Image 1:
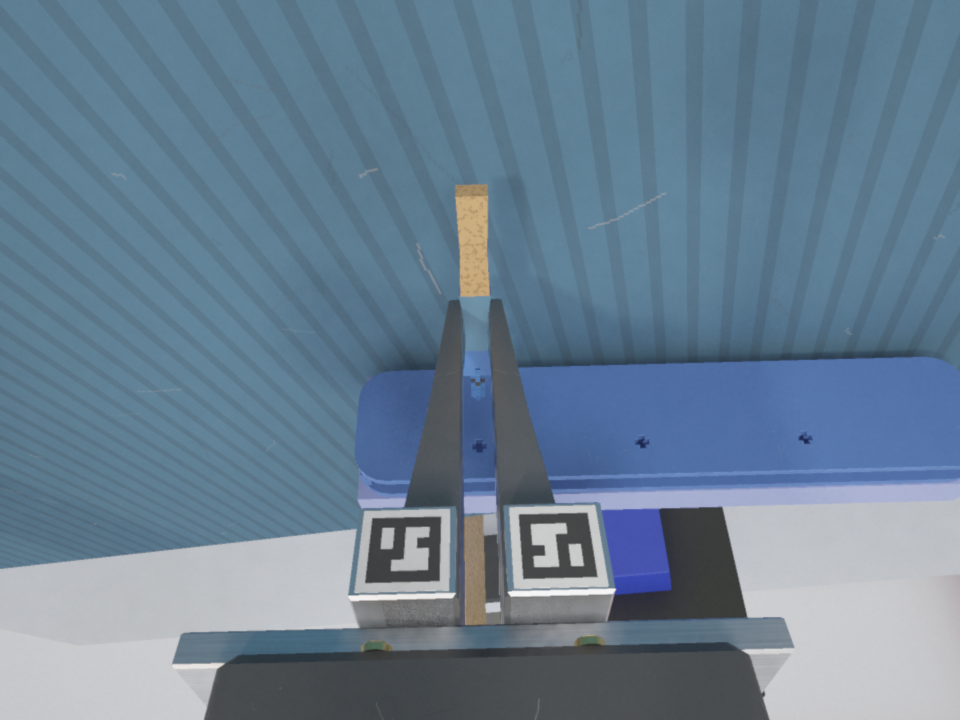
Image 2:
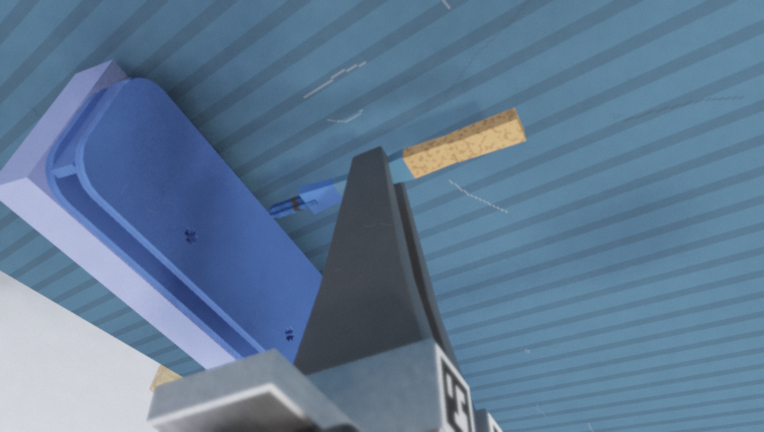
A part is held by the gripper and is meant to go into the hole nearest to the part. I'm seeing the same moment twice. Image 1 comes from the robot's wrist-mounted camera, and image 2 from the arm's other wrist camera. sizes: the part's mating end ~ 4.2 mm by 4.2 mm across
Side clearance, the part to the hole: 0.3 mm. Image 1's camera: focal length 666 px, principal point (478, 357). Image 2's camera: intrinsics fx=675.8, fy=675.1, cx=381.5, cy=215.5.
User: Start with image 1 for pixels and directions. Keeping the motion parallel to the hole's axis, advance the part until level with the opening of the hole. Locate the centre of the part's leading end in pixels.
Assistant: (479, 437)
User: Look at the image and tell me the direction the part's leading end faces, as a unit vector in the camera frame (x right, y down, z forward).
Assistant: [0.02, 0.69, 0.73]
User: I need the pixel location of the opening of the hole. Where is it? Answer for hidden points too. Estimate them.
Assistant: (479, 445)
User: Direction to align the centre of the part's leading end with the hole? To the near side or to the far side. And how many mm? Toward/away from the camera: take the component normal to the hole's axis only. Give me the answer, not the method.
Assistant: near side, 3.0 mm
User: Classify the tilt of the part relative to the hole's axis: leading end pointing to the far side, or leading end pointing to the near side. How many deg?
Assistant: near side, 11°
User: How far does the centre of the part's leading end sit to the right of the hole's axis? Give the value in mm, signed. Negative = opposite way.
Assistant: 0.3
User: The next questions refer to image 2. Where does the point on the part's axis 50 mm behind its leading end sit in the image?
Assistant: (431, 156)
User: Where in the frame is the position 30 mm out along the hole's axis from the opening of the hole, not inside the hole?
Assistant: (270, 220)
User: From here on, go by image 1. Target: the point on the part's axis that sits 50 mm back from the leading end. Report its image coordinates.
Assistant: (474, 272)
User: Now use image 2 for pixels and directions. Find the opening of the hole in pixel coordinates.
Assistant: (191, 235)
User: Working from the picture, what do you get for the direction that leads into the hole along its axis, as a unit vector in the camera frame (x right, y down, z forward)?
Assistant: [-0.88, 0.16, 0.45]
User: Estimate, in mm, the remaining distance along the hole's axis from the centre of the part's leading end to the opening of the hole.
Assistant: 29.2 mm
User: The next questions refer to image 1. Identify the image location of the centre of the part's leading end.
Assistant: (478, 397)
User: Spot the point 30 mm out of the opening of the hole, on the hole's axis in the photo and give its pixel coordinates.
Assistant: (477, 404)
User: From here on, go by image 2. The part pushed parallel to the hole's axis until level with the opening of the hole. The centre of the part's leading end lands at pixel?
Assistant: (195, 228)
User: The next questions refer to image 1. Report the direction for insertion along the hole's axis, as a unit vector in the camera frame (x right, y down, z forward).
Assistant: [0.01, 0.54, 0.84]
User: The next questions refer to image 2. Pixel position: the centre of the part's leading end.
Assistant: (271, 213)
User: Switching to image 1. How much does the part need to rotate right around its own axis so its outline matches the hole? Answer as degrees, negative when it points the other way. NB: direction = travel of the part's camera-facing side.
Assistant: 0
